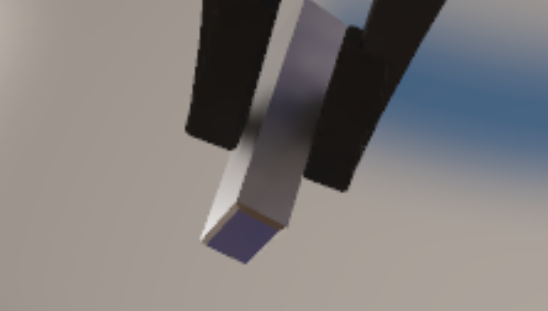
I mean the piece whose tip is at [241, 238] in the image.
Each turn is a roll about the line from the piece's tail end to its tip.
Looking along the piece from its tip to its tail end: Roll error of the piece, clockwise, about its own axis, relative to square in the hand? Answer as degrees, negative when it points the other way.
+15
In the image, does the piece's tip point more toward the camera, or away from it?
toward
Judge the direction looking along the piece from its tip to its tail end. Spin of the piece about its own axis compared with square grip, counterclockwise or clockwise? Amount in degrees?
clockwise, 15°
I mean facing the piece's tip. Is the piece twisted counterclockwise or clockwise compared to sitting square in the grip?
clockwise
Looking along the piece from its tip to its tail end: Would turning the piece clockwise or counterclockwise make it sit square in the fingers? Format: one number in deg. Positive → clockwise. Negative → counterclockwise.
-15
